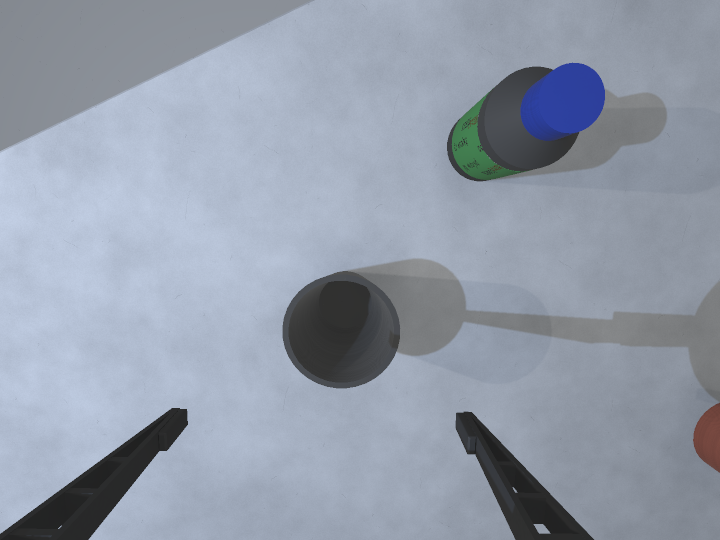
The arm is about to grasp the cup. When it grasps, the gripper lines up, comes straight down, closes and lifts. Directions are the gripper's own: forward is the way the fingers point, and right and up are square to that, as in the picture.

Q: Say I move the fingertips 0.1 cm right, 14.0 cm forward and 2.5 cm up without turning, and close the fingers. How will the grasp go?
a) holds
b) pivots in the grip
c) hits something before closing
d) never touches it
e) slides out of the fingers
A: e

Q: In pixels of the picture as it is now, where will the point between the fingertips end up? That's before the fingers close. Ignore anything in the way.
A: [342, 272]

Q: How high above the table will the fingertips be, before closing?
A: 3.6 cm

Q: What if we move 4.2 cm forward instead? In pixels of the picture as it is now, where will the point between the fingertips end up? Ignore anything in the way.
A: [330, 366]

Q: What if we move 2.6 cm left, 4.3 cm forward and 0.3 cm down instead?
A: [270, 371]

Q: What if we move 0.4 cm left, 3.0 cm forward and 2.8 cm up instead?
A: [320, 308]

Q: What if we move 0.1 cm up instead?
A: [322, 414]
